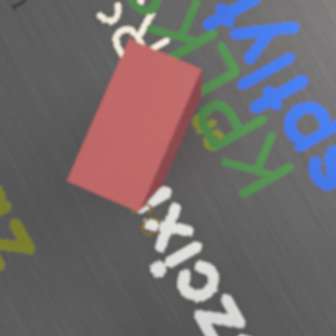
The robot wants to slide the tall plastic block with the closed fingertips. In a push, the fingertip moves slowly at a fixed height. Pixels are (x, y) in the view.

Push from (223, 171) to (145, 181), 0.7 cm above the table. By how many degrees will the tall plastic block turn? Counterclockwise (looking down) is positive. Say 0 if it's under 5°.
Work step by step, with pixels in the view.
In the view, it goes mostly left.
The center of mass is at (148, 128). Projected to the push's height, it's at (156, 129).
The push's line passes below the center of mass.
Pushing left, below the center of mass, turns it clockwise.
Answer: -34
